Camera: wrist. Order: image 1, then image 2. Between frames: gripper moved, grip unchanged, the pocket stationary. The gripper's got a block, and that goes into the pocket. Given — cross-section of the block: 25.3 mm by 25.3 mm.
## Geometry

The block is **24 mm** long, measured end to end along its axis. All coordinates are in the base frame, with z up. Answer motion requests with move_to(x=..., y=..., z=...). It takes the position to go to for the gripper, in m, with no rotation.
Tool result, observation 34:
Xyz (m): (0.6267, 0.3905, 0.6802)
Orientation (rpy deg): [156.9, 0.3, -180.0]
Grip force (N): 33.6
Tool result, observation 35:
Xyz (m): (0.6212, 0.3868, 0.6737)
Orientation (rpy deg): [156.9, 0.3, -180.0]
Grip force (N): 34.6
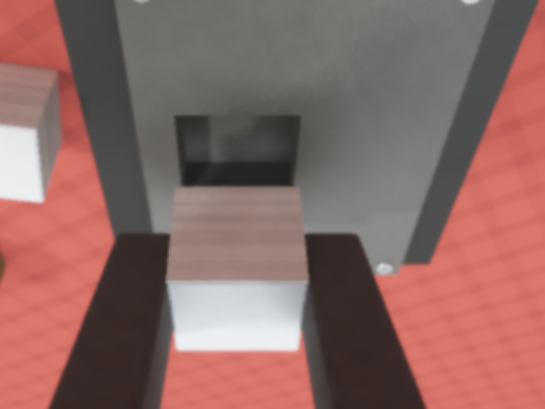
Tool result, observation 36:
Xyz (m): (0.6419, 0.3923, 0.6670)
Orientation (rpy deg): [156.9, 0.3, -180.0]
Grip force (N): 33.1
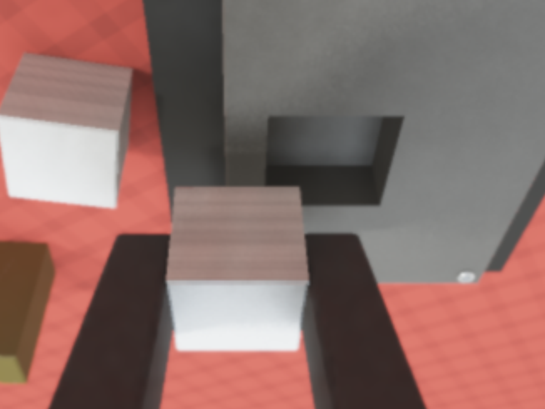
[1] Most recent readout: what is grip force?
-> 33.1 N

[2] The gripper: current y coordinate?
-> 0.3923

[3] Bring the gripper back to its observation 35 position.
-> move_to(x=0.6212, y=0.3868, z=0.6737)
